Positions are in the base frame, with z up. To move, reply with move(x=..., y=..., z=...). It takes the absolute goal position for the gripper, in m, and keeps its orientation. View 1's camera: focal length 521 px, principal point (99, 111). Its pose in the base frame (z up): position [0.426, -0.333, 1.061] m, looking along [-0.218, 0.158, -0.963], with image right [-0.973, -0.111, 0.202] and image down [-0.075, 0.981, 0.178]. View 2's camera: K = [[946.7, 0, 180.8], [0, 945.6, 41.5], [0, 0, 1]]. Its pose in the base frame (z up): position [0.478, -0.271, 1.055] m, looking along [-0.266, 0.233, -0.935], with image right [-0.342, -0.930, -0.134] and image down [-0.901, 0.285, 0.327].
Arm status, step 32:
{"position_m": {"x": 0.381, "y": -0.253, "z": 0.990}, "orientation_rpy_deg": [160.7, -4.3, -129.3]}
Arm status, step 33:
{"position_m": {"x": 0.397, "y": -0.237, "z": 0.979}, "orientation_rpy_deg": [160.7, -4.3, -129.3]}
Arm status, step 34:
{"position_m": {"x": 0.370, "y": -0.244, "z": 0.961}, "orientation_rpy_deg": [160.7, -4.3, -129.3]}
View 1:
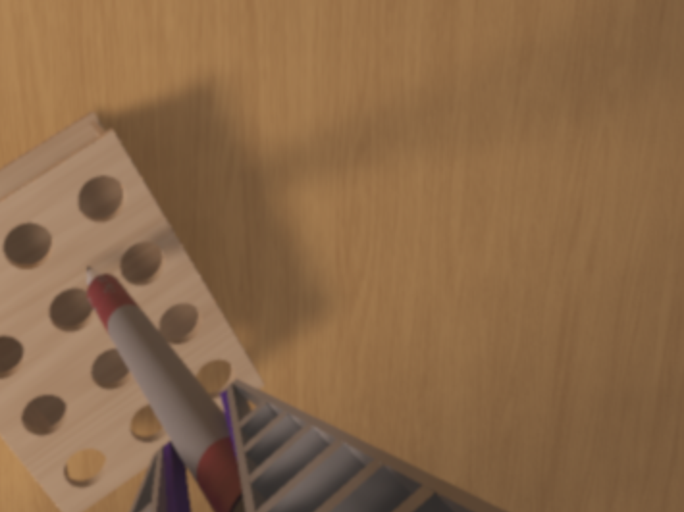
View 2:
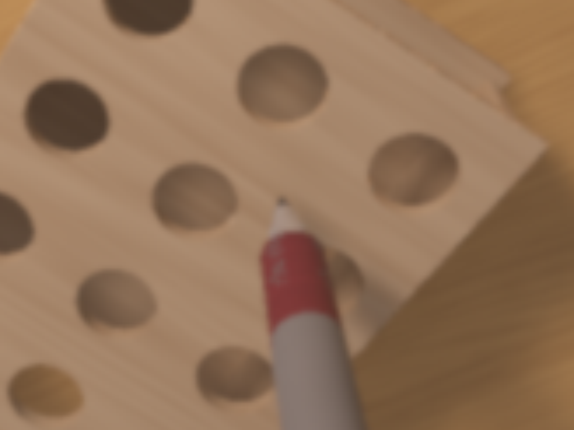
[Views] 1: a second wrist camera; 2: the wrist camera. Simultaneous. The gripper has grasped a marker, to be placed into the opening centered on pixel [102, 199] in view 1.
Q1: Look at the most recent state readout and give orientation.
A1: [160.7, -4.3, -129.3]
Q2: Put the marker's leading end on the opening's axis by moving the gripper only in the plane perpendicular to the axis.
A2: move(x=0.367, y=-0.275, z=0.961)
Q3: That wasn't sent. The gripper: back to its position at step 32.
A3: move(x=0.381, y=-0.253, z=0.990)
